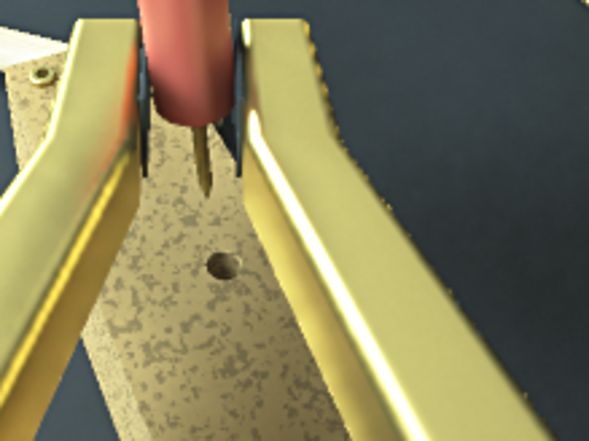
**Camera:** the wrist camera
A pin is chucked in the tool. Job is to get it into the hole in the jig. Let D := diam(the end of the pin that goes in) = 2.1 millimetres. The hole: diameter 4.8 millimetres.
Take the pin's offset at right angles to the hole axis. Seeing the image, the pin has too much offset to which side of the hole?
The left
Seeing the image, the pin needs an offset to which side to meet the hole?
The right
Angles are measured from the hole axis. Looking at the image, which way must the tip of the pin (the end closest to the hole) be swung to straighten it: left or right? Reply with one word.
left
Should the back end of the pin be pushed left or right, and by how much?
Right, 6°
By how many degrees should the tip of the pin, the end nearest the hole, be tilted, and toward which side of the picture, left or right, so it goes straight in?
6° to the left
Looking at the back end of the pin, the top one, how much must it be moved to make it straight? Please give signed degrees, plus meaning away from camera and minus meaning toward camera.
-4°
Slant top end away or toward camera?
toward
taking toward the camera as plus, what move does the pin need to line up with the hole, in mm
+2.6 mm
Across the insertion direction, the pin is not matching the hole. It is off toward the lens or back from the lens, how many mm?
Back from the lens, 2.6 mm.
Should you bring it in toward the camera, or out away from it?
In toward the camera
